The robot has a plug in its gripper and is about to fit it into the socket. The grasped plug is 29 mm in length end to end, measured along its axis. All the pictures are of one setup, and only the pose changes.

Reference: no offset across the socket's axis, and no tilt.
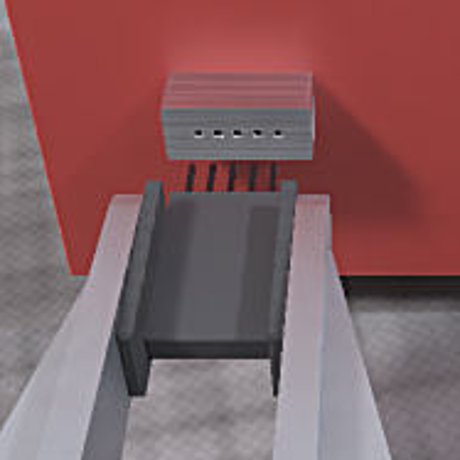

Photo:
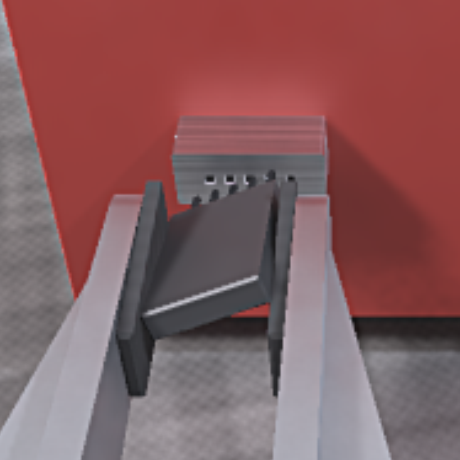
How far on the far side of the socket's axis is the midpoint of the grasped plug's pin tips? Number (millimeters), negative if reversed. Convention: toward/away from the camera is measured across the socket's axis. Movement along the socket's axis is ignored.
1
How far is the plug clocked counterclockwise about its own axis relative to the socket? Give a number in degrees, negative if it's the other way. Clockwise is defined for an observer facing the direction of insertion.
20.7
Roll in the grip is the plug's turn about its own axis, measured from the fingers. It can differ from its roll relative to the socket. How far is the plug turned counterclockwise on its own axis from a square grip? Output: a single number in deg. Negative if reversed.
20.7
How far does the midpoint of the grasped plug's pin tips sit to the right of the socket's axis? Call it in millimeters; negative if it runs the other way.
-2
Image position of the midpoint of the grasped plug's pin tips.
(234, 185)
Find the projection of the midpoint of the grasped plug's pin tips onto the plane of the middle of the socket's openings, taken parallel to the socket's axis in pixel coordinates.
(235, 181)
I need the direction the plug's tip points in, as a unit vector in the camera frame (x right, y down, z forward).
[0.00, -0.43, 0.90]

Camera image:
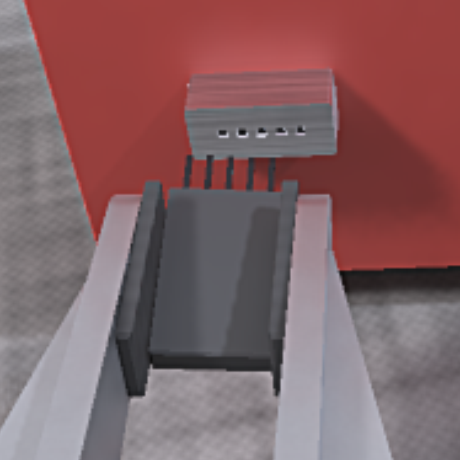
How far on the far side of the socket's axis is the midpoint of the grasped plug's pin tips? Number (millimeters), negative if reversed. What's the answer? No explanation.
-2
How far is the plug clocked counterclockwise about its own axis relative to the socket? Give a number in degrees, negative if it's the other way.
-7.4
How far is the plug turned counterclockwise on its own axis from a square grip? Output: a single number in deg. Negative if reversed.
-4.2
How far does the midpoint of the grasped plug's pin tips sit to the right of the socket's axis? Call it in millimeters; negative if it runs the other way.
-3
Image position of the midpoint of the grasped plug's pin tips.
(231, 158)
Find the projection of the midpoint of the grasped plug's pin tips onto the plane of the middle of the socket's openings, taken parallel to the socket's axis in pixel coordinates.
(236, 118)
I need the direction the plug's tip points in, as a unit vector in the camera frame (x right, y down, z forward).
[-0.01, -0.77, 0.64]

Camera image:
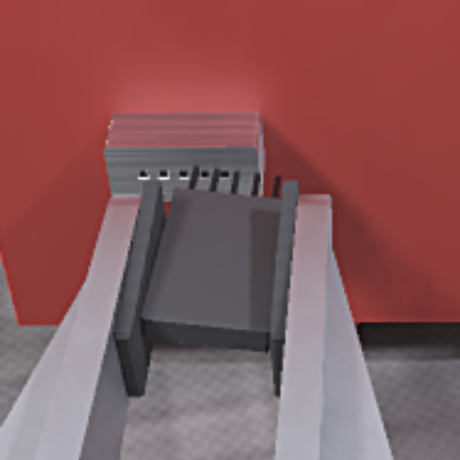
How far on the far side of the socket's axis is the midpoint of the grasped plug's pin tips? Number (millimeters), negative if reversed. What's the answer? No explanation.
-2
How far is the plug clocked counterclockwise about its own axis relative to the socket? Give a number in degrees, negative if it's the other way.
-7.1
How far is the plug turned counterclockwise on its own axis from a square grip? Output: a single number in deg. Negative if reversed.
-7.0
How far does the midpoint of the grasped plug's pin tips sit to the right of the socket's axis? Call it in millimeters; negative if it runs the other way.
7
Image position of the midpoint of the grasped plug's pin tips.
(237, 173)
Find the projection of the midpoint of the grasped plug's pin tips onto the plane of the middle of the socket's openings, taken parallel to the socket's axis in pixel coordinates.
(237, 171)
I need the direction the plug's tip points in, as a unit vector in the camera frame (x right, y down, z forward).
[0.02, -0.59, 0.81]

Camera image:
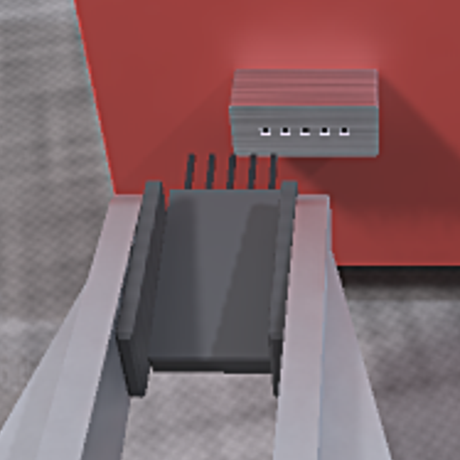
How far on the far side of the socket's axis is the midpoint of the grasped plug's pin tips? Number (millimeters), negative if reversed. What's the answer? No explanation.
-1
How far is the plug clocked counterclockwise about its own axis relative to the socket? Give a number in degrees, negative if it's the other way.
0.0
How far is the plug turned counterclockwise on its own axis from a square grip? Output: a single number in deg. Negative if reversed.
0.0
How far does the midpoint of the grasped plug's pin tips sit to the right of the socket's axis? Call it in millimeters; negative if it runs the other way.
-9
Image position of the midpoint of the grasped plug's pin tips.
(233, 156)
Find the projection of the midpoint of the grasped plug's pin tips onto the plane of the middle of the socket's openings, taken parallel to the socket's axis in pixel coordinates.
(237, 119)
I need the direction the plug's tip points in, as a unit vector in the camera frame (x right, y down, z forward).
[0.00, -0.79, 0.61]

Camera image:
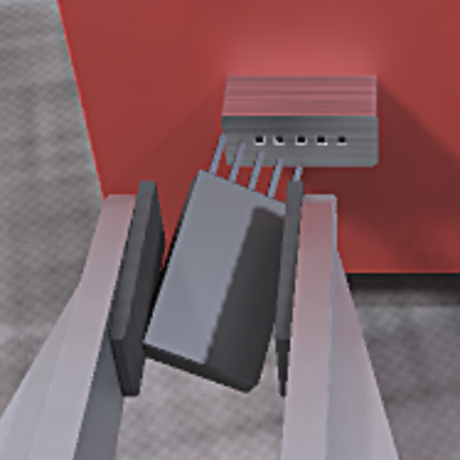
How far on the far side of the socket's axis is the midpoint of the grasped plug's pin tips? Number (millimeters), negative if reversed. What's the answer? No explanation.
1
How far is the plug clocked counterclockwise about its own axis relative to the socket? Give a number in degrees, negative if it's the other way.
-26.7
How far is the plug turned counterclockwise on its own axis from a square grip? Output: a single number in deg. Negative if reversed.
-25.5
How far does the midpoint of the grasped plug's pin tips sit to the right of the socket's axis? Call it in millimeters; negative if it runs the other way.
-5
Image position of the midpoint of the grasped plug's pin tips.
(261, 152)
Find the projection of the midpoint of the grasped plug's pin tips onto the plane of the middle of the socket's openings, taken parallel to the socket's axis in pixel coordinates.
(262, 145)
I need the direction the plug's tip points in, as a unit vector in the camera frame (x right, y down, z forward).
[0.19, -0.83, 0.52]
